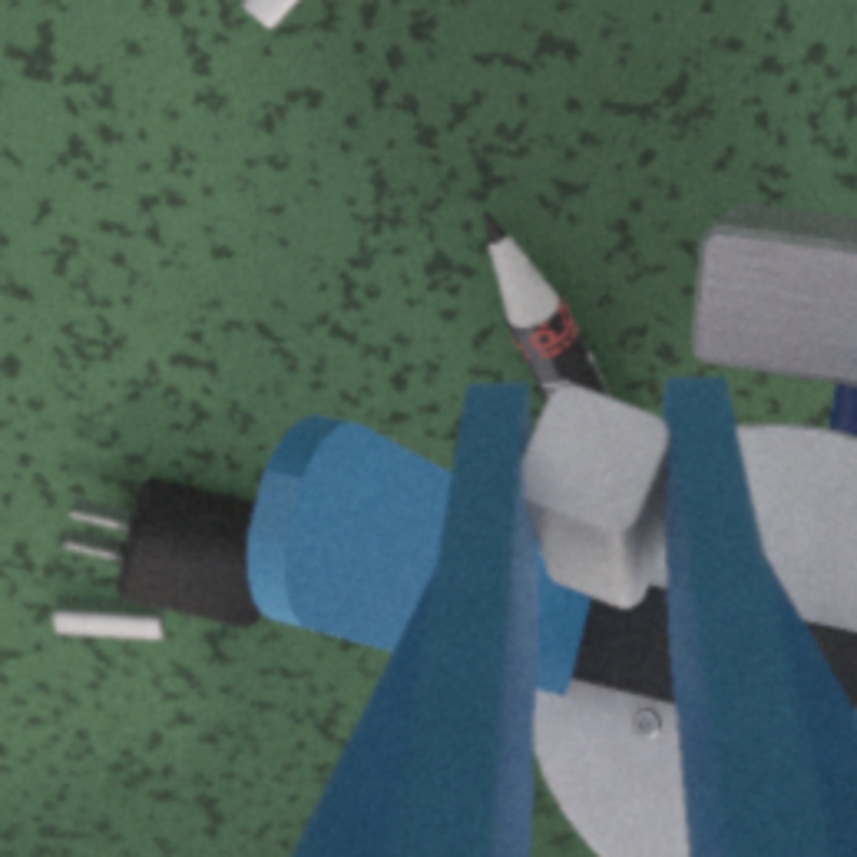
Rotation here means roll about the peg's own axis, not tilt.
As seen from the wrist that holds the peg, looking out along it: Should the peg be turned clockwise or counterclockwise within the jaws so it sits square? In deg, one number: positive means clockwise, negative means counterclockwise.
-24
